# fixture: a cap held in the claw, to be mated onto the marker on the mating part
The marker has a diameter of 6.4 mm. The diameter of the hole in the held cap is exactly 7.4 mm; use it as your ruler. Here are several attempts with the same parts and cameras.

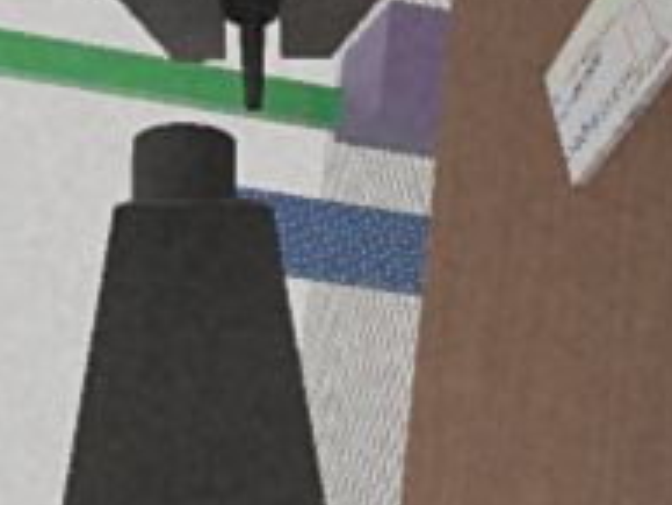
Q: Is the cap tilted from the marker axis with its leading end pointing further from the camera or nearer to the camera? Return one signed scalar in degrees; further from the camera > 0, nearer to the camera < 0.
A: +1.1
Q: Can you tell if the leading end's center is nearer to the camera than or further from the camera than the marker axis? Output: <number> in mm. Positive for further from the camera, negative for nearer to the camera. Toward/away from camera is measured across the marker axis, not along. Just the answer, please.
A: +3.9
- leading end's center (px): x=184, y=139
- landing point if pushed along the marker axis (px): x=184, y=121

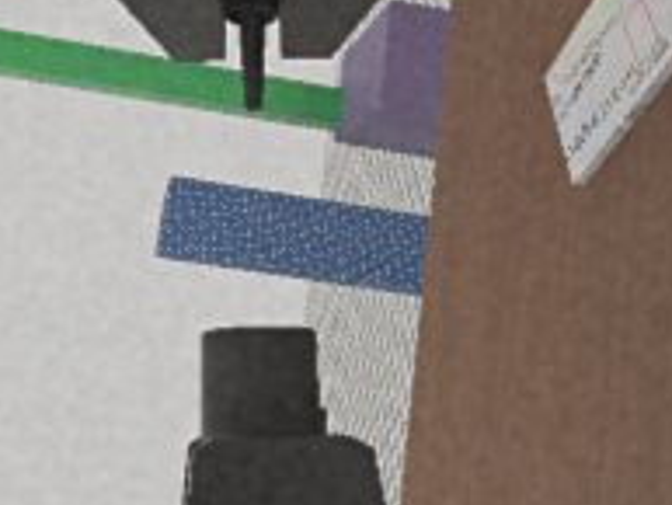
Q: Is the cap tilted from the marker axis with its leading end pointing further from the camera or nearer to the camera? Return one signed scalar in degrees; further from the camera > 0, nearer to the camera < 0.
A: 0.0
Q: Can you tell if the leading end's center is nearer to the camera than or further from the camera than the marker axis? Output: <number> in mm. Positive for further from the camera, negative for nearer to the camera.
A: 0.0
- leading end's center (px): x=258, y=330
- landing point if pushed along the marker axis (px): x=253, y=108

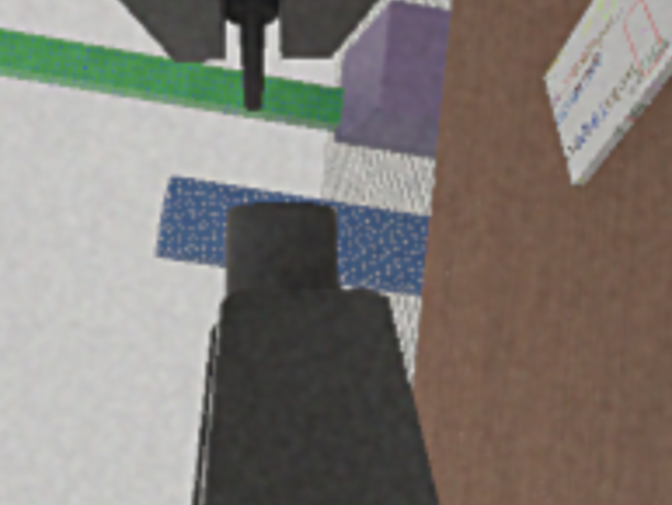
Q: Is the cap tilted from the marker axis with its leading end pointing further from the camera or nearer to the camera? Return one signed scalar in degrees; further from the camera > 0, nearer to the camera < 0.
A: -5.0
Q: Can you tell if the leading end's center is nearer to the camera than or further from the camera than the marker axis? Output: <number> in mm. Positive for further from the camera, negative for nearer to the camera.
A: +0.3
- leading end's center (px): x=281, y=209
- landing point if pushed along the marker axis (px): x=277, y=108

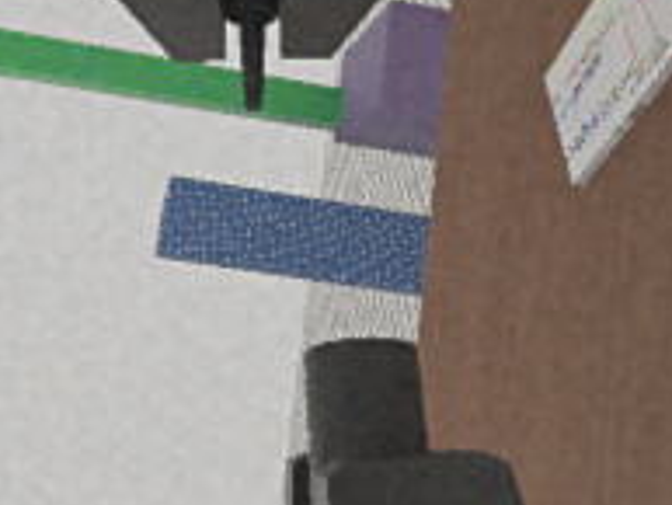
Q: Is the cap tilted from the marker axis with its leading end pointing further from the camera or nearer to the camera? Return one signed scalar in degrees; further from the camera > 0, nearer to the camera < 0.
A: +8.2
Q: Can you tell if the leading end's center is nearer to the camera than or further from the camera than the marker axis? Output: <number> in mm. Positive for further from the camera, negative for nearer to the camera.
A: +3.3
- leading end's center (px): x=359, y=349
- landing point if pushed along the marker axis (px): x=346, y=114

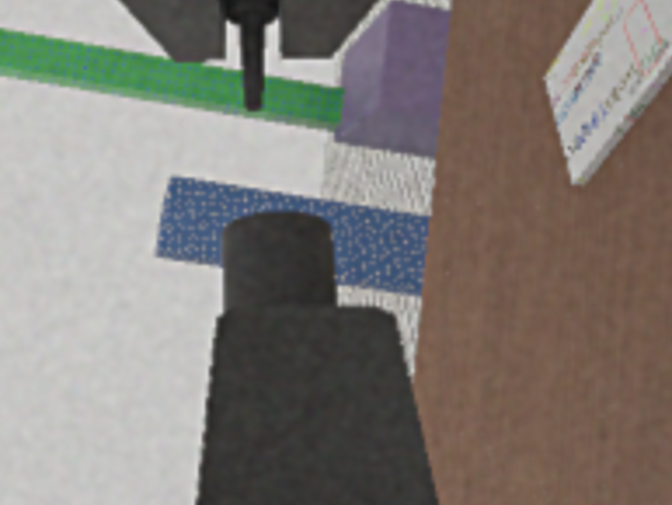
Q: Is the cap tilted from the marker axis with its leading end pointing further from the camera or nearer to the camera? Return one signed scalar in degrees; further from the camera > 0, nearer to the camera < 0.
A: +7.5
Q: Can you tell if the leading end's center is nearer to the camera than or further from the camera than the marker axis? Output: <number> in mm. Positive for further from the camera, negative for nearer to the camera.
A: +1.4
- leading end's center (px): x=276, y=229
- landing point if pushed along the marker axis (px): x=273, y=112

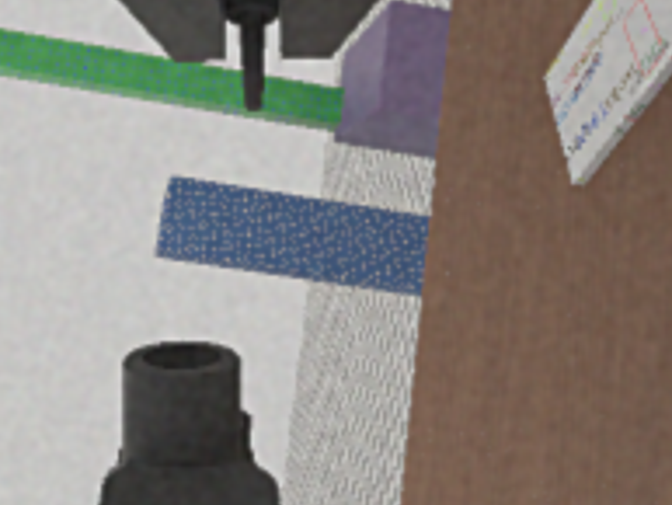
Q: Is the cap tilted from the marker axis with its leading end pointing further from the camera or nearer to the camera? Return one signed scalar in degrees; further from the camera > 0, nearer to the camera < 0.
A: -20.9
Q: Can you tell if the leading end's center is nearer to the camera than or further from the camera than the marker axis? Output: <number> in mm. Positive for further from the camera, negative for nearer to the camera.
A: -0.4
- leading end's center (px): x=182, y=356
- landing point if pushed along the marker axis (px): x=183, y=107

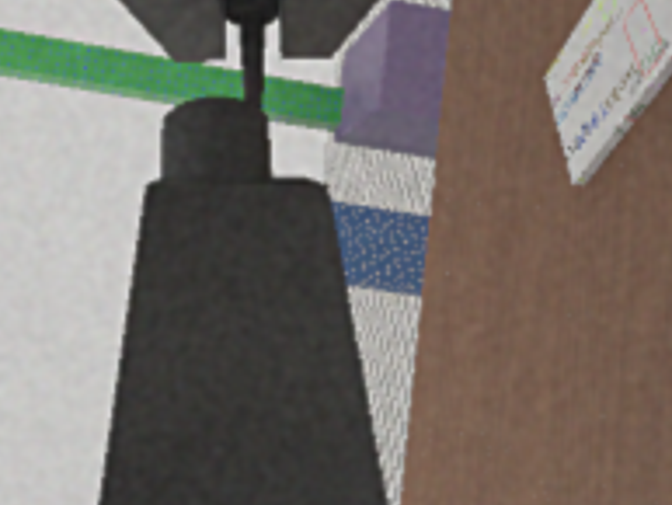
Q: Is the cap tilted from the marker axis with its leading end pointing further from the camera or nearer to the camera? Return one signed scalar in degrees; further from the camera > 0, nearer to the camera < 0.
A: +11.2
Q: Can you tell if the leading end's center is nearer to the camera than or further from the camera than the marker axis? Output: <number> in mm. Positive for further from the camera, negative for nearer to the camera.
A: -0.2
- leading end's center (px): x=215, y=123
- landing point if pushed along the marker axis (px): x=215, y=107

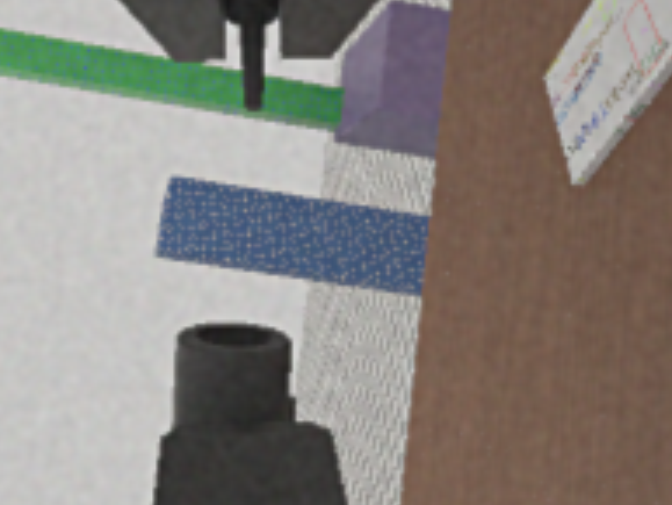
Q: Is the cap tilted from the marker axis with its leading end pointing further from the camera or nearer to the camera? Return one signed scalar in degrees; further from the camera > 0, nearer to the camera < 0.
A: -20.0
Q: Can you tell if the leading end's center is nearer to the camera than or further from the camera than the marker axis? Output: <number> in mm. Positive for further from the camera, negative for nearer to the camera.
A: -0.2
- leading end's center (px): x=234, y=335
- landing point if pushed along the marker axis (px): x=231, y=107
